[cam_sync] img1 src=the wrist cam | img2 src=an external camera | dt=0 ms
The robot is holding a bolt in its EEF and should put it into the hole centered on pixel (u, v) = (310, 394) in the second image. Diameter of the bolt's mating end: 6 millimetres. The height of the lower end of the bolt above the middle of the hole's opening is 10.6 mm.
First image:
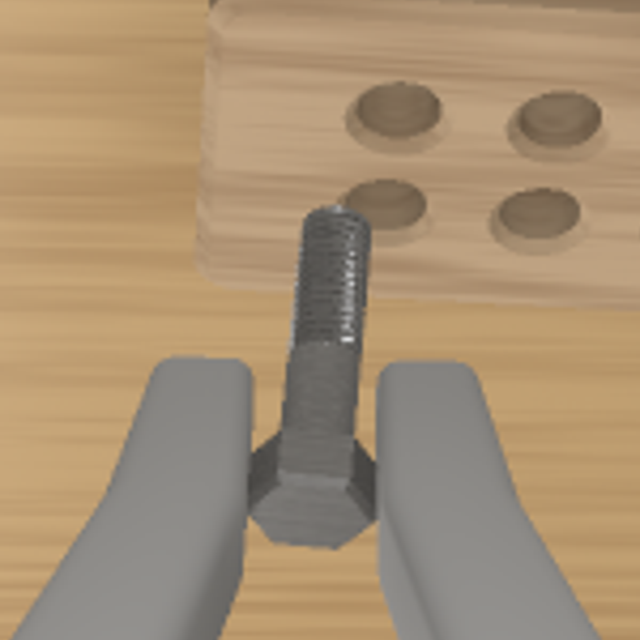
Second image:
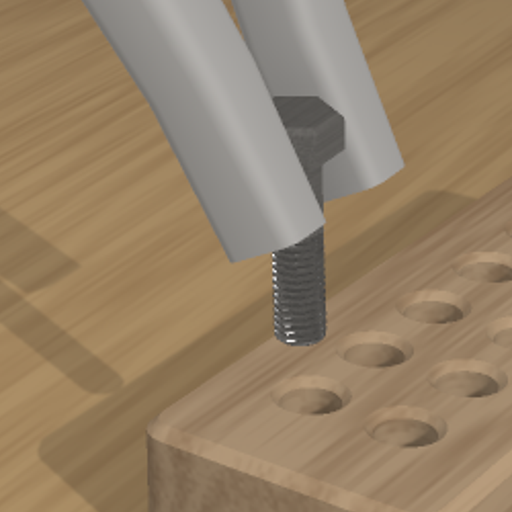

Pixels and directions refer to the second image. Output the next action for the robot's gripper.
Swing the bolt's rear end 3 degrees further from the camera, pivoting on its tip. Move the bolt 1.2 mm to the right and 5.3 mm further from the camera. Then slide it straight in.

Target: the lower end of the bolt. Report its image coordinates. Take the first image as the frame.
(337, 226)

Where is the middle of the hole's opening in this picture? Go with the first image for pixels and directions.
(399, 119)

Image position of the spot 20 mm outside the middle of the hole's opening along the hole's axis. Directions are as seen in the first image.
(401, 306)

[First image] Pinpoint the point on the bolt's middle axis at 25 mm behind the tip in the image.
(312, 486)

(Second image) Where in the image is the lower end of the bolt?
(300, 334)

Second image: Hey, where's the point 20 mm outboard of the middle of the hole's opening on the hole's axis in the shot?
(311, 239)

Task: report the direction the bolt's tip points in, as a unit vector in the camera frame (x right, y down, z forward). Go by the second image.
[0.07, 0.91, 0.41]

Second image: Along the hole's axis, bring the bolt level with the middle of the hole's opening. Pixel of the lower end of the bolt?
(300, 417)

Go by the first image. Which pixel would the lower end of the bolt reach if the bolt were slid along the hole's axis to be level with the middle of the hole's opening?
(338, 130)

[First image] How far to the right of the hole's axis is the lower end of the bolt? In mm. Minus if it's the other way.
-5.2

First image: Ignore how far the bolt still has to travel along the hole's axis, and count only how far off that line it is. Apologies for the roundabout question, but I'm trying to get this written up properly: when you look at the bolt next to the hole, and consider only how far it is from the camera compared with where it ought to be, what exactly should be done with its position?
Move it closer to the camera

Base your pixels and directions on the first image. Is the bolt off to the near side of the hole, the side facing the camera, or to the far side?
far
